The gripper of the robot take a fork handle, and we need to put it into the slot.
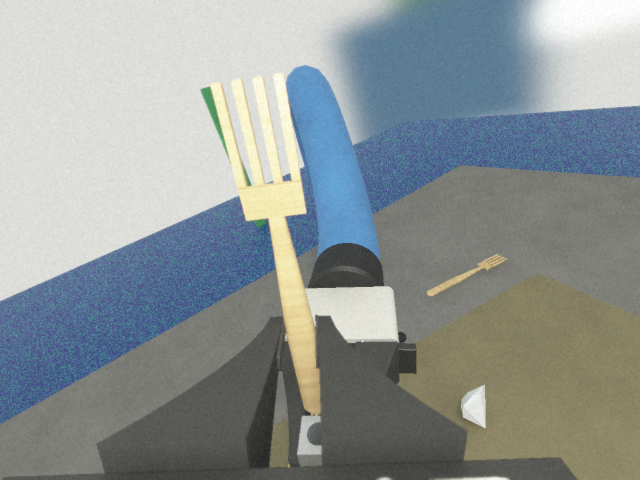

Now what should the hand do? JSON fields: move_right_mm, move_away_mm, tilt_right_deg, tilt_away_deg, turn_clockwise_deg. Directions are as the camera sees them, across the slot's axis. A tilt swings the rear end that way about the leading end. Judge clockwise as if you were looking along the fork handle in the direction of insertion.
{"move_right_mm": 0.3, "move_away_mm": 1.0, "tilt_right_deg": 0, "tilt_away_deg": 0, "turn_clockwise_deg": 5}
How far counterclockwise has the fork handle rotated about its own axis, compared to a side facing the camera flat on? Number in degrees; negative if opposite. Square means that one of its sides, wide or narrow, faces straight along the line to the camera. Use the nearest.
-11
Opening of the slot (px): [323, 433]
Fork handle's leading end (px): [317, 409]
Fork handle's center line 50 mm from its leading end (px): [300, 327]
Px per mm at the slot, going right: 2.1
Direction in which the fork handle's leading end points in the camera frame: [0.13, 0.87, 0.48]
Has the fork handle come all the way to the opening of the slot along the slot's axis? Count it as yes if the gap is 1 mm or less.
No
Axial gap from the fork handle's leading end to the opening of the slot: 20.1 mm
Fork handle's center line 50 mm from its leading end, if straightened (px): [299, 327]
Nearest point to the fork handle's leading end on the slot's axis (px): [317, 407]
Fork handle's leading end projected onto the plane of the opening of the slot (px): [323, 435]
